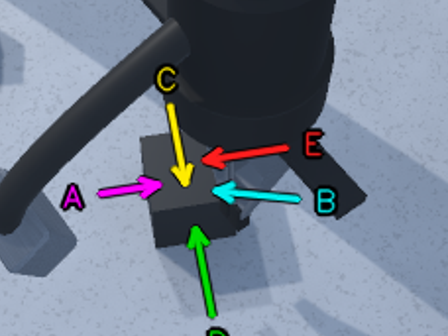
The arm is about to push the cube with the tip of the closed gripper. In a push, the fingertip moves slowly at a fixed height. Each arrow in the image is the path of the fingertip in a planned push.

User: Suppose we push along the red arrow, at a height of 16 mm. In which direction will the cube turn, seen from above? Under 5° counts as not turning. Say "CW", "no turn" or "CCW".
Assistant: CCW
